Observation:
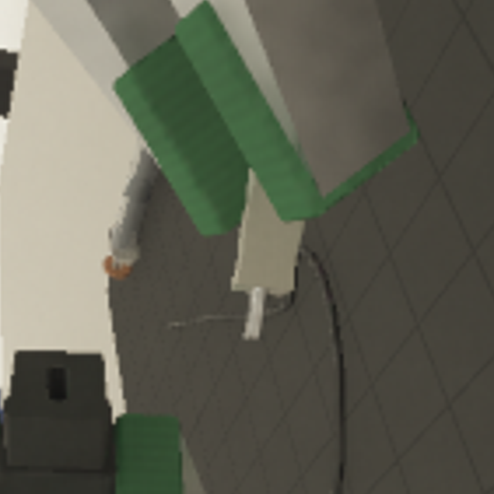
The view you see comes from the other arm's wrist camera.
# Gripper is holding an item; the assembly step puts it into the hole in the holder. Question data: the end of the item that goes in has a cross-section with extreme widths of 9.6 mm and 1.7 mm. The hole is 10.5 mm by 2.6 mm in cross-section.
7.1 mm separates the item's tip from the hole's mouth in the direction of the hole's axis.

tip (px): (252, 338)
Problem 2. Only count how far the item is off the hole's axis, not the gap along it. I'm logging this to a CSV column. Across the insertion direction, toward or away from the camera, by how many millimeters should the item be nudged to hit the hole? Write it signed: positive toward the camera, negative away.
3.0
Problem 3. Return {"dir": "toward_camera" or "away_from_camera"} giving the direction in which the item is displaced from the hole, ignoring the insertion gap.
{"dir": "away_from_camera"}
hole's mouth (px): (58, 381)
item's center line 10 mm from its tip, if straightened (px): (264, 260)
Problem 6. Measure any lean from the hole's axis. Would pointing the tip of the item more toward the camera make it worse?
Yes
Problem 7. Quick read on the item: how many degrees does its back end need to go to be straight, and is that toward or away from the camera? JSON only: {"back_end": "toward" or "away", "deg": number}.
{"back_end": "toward", "deg": 21}
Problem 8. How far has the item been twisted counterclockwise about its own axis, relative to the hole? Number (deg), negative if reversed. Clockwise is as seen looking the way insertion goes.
-10
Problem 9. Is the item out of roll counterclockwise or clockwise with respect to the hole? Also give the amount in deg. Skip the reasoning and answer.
10° clockwise
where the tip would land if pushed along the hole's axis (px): (243, 388)
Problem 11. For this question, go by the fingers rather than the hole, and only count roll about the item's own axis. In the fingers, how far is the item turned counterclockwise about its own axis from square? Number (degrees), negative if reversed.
-21
